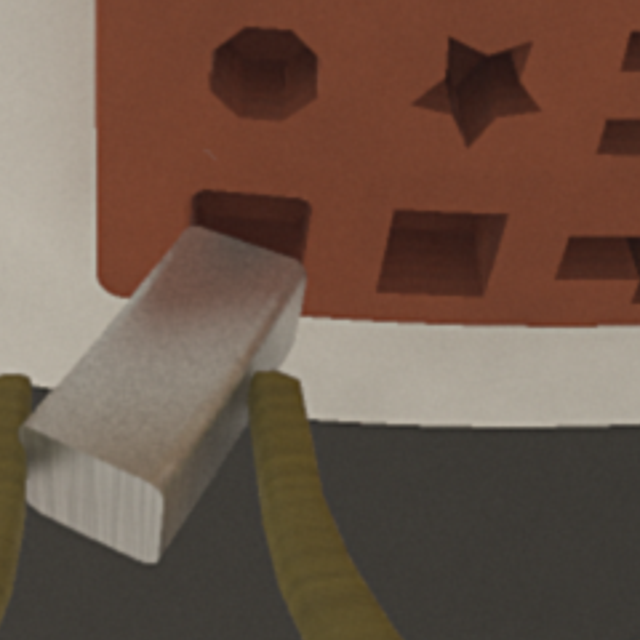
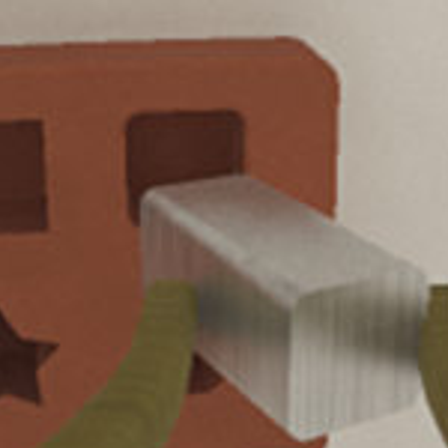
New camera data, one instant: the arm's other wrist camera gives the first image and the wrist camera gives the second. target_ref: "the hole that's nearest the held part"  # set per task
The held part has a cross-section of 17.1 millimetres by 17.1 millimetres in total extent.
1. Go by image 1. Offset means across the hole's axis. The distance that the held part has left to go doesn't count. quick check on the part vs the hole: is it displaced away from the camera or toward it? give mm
toward the camera, 5.2 mm

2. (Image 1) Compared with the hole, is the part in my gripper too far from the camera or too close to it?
It's too close to the camera.

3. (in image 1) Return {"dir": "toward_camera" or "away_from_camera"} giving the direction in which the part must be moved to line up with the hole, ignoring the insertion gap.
{"dir": "away_from_camera"}

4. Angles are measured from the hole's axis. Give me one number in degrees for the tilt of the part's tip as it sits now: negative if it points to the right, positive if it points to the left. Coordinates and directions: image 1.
-20°
